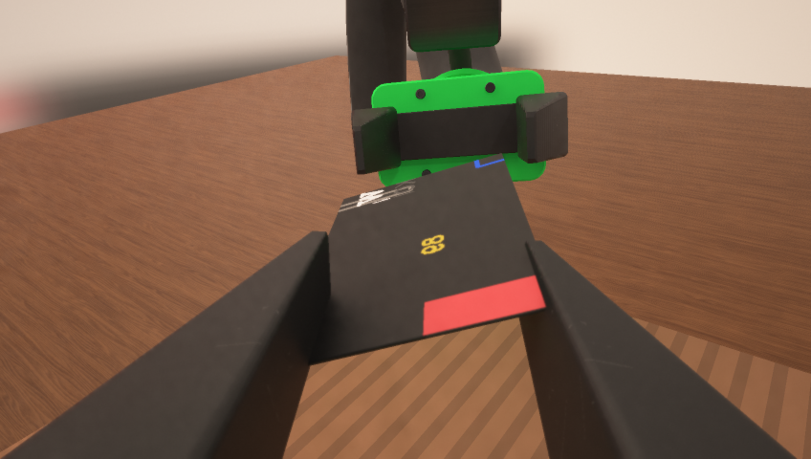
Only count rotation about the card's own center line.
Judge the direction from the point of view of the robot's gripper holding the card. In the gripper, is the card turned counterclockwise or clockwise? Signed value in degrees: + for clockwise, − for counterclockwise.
-19
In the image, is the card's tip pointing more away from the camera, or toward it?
Away
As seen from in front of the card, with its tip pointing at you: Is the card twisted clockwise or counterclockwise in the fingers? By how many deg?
Clockwise, 19°
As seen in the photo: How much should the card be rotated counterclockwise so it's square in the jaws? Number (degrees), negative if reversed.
-19
